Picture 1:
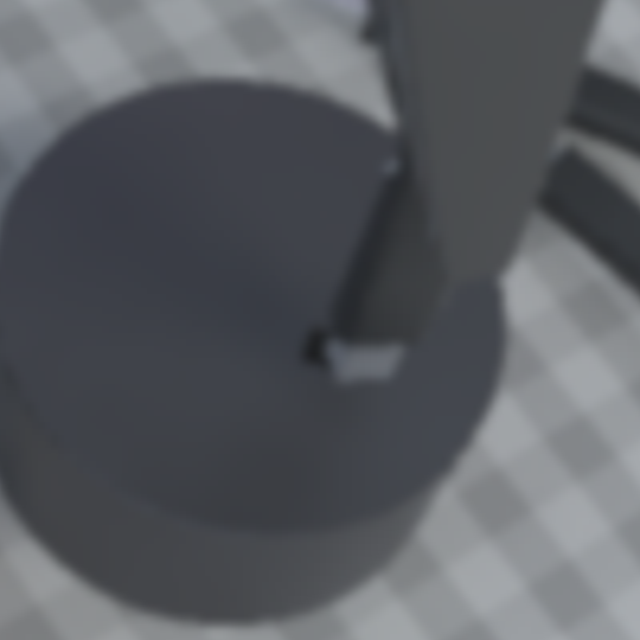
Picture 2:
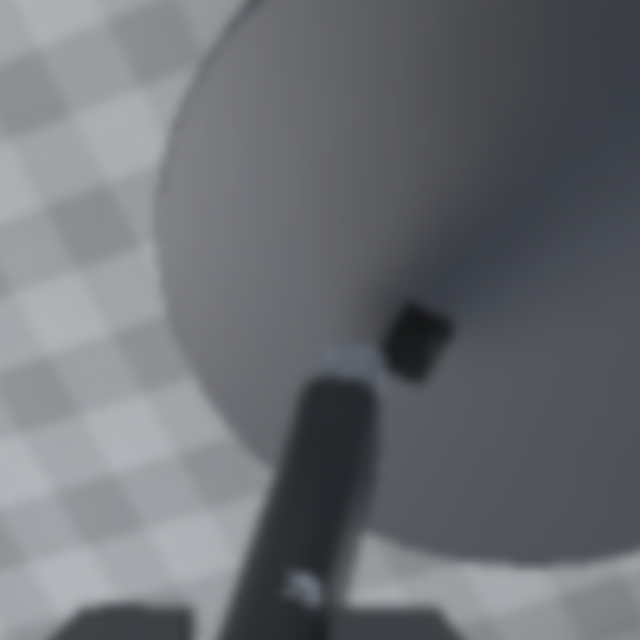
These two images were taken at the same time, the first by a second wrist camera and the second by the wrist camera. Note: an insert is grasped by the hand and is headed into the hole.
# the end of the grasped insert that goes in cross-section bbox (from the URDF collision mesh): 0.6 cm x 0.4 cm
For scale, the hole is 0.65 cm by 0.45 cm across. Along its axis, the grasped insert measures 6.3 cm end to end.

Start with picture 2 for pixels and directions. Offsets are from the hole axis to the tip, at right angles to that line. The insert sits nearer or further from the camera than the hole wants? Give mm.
Further, 1.5 mm.
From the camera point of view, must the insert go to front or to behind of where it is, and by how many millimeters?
To front, 1.5 mm
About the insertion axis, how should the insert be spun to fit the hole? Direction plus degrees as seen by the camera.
CW 24.5°
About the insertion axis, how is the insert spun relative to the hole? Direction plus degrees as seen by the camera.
CCW 24.5°
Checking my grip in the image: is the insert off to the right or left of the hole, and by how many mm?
Left, 3.6 mm
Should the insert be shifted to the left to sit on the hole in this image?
No
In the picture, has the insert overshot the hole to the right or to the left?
It has overshot to the left.
